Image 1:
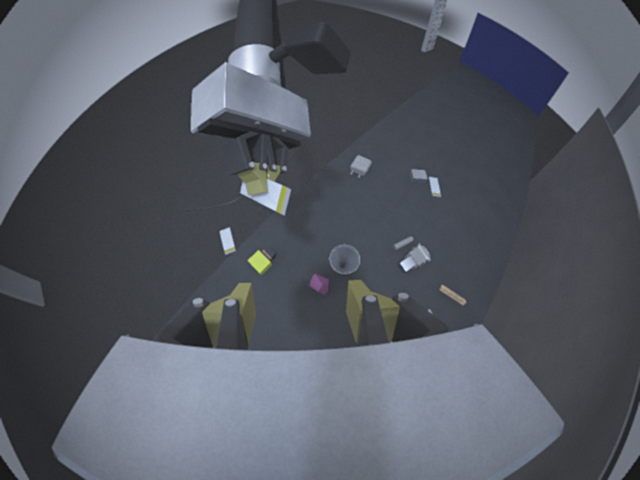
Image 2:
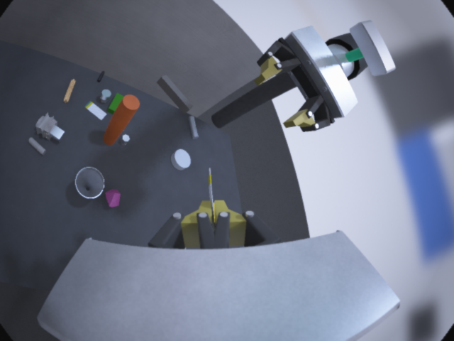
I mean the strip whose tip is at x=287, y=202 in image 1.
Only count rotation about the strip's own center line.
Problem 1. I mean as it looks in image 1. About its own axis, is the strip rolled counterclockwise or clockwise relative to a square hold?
Counterclockwise

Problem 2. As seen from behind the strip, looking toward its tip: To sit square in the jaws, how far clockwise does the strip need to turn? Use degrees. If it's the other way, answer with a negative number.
-4.1

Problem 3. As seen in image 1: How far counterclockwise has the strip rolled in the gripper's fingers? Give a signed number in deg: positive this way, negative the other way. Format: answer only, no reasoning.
4.1
